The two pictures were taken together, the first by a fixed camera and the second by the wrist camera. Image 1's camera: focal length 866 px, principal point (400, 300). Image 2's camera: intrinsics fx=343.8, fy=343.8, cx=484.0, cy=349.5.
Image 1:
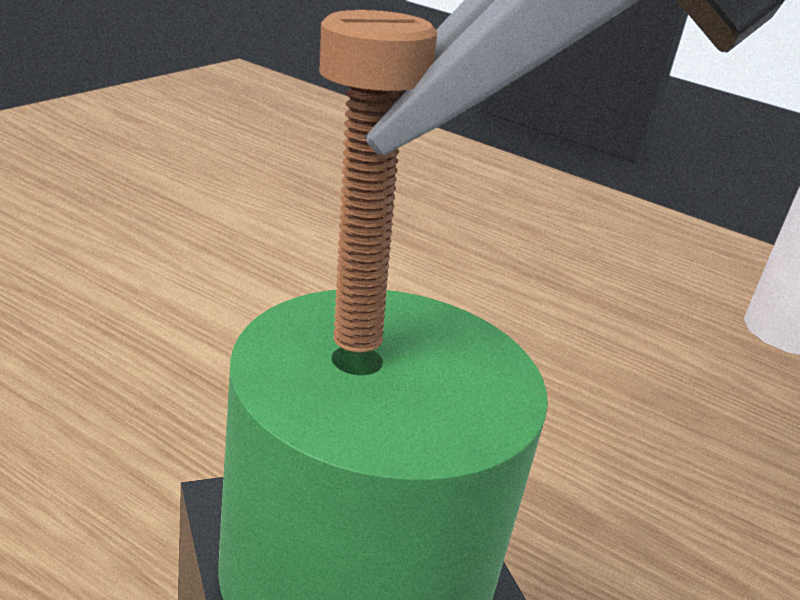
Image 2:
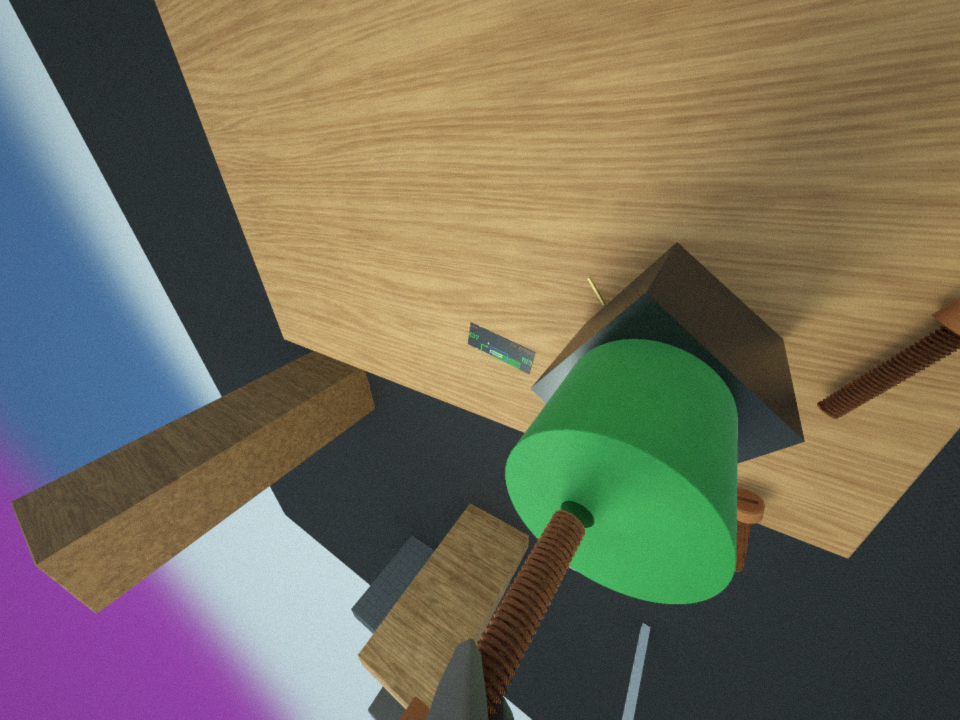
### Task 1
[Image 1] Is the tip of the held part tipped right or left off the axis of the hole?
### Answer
right
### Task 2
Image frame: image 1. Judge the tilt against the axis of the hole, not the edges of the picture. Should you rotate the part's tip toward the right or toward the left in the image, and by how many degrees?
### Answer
Toward the left, 4°
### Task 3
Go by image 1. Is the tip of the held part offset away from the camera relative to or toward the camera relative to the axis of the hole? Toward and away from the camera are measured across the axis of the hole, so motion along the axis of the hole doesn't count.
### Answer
away
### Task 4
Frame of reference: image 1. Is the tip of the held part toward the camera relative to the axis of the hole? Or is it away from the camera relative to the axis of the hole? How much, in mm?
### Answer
1.6 mm away
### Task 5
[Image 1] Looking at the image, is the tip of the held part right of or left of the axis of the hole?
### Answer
left
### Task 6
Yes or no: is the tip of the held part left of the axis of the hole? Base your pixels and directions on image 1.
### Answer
yes
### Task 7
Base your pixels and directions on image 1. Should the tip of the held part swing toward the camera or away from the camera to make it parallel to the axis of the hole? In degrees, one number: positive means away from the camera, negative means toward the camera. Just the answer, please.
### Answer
1
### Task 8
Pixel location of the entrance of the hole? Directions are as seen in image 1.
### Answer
(357, 360)
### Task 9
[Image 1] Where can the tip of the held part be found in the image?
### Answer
(358, 339)
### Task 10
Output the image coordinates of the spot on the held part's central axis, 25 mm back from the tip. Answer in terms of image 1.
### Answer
(362, 269)
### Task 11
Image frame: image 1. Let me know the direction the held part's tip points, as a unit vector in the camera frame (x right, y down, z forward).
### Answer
[-0.08, 0.87, 0.48]
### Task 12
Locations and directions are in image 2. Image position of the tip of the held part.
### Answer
(569, 522)
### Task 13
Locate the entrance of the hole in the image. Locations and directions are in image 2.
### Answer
(577, 514)
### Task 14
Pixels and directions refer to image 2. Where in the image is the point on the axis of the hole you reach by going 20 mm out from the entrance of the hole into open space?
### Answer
(561, 550)
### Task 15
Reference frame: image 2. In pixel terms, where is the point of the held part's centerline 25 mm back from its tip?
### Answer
(544, 569)
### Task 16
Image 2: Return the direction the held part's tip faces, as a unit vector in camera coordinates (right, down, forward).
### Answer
[0.59, -0.44, 0.68]
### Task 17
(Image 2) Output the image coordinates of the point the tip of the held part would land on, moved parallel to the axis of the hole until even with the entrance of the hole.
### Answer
(574, 511)
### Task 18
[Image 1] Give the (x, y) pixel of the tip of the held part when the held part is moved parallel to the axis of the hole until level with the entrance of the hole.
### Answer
(355, 356)
